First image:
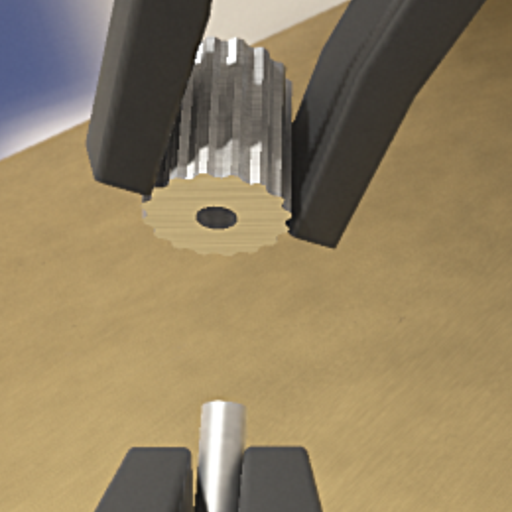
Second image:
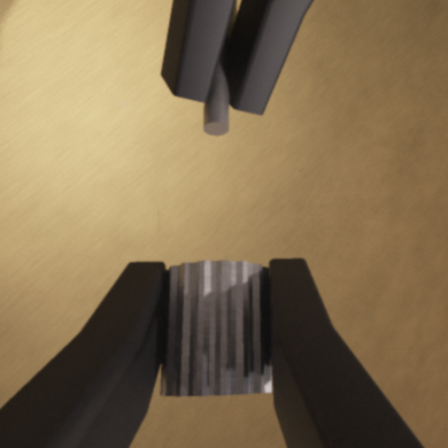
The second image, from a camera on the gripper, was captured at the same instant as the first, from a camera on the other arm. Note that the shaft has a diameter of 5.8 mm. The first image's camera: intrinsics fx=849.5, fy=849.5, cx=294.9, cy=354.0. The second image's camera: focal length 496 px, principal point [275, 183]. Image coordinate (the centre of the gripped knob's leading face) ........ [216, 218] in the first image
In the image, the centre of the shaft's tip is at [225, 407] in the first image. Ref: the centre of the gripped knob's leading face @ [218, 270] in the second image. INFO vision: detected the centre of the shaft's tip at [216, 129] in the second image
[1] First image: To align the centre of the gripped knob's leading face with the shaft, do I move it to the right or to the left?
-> right
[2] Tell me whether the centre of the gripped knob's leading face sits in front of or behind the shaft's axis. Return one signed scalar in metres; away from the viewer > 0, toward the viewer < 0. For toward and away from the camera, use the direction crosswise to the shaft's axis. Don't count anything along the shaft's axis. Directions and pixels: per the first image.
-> 0.007
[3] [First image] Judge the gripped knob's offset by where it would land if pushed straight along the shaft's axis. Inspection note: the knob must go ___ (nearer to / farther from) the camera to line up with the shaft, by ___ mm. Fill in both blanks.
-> Nearer to, 7 mm
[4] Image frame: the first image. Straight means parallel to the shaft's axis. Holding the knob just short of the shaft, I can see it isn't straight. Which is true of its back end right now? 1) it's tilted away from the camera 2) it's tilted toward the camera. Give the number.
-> 1
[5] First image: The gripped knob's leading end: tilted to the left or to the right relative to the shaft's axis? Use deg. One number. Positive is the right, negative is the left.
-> 1
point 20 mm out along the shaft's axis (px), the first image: [234, 262]
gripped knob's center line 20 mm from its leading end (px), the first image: [222, 107]
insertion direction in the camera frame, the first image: [-0.04, 0.94, -0.33]
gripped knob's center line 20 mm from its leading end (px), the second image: [217, 372]
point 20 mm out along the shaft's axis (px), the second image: [215, 212]
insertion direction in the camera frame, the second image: [-0.04, -0.90, 0.43]
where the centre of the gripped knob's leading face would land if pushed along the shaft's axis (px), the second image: [219, 146]
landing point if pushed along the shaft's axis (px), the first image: [201, 420]
